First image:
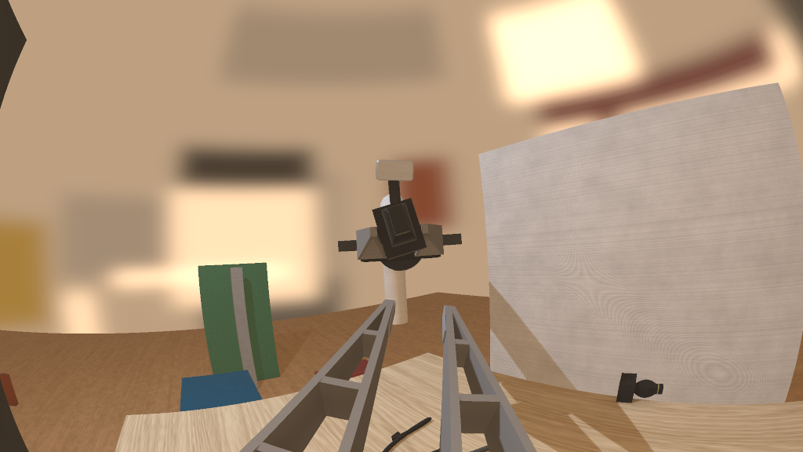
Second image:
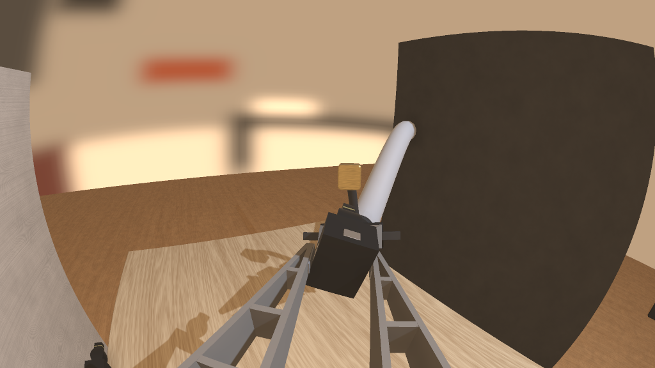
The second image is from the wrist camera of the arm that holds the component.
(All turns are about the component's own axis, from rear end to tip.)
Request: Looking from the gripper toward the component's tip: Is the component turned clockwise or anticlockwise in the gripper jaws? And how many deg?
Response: Clockwise, 14 degrees
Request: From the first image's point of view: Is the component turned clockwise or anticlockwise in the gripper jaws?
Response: Anticlockwise
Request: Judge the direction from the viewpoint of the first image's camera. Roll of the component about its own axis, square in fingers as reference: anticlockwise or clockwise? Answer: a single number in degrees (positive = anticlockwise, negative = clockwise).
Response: 14
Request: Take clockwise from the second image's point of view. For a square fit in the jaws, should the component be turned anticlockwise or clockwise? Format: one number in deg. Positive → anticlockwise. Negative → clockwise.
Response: 14
